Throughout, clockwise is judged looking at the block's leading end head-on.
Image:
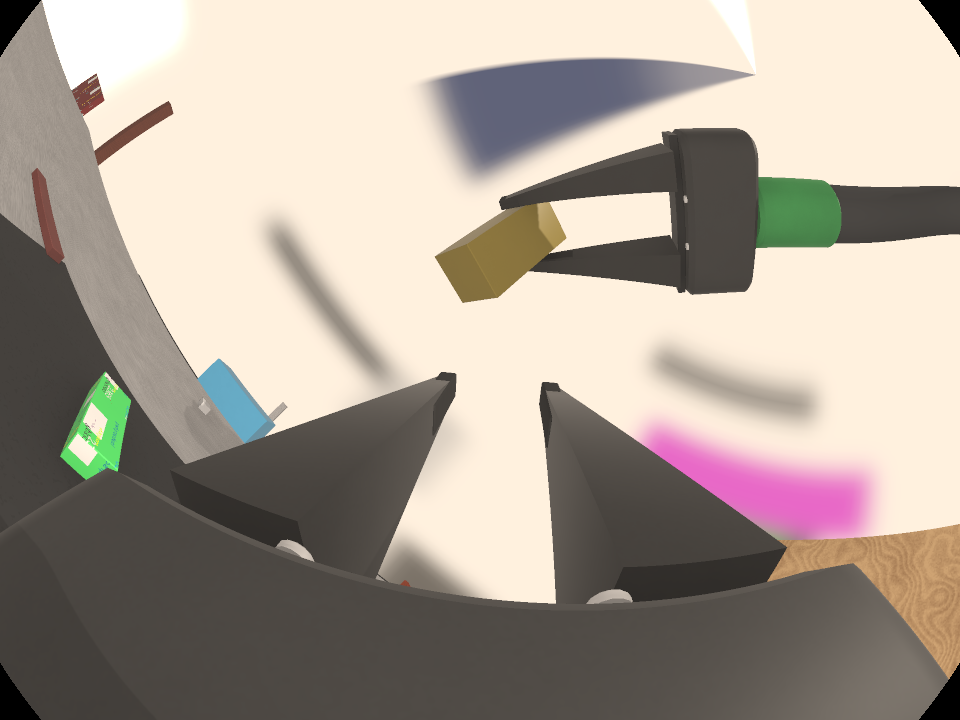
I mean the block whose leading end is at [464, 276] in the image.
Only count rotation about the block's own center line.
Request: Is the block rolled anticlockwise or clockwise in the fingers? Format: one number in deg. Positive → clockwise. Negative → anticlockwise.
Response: -16

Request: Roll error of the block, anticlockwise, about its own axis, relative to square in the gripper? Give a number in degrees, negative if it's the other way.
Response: 16
